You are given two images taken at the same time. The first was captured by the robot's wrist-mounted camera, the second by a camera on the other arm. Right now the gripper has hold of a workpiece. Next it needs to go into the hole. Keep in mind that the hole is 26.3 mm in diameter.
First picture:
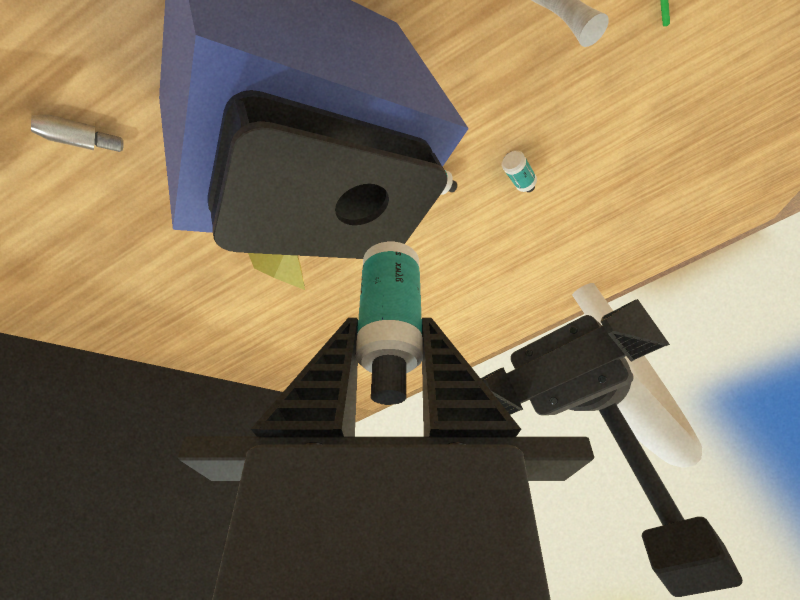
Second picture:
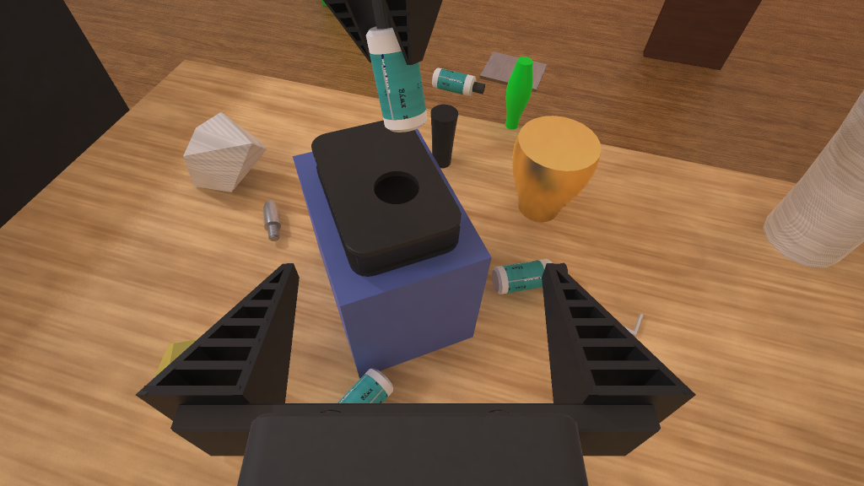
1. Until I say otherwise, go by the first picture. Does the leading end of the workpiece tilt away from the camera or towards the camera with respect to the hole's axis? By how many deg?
Away, 13°
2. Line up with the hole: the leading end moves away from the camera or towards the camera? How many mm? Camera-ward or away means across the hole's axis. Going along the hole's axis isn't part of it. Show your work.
The first picture: leading end at [391, 258], hole at [362, 205]
The second picture: leading end at [406, 125], hole at [396, 187]
Let g be the gap along the axis, d the offset away from the first picture's camera, and s the offset to the right in the first picture
s ≈ 2.6 mm
In the first picture it looks 23.3 mm out along the axis: 0.75 g + 0.66 d - 0.01 s = 23.3
In the second picture it looks 31.5 mm out along the axis: 0.69 g - 0.62 d - 0.37 s = 31.5
Solving: g = 39.0 mm, d = -9.0 mm
=> Away, 9.0 mm
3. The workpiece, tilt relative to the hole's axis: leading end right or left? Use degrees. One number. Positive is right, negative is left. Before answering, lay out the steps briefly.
Leading end at [391, 258]
50 mm back along its center line: [389, 370]
If it were straight, that would be at [439, 370]
The difference has a component of 44.9 px left
At about 2.99 px/mm, that's 44.9 / 2.99 = 15.0 mm
Its rear end leans asin(15.0 / 50) = 17° that way, so its leading end points right
=> 17
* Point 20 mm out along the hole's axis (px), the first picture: [375, 237]
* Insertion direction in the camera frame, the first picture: [-0.34, -0.82, 0.45]
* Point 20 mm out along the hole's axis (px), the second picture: [395, 161]
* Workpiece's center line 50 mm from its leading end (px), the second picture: [387, 20]
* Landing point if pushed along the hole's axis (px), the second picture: [407, 178]
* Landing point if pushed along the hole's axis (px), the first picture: [362, 190]
